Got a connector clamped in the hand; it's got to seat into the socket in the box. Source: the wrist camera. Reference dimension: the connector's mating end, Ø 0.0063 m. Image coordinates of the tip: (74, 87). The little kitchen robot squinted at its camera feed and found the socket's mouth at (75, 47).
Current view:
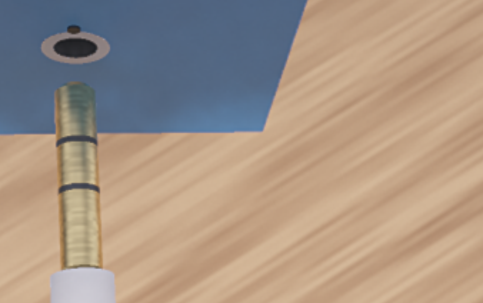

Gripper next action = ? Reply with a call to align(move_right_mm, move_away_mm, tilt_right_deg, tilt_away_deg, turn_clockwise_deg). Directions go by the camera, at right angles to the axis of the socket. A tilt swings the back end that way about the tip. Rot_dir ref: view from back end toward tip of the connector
align(0.1, -4.3, -2, 0, 0)
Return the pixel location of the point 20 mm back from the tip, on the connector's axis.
(79, 212)
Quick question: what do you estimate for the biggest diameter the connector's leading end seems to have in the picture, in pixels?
29 px
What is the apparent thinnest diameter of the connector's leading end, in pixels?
12 px
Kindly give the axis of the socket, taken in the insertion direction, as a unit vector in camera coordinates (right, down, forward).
[-0.01, -0.98, 0.19]
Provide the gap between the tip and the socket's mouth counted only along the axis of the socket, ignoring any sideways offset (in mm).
4.4 mm
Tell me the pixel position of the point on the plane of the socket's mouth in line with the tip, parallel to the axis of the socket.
(74, 60)
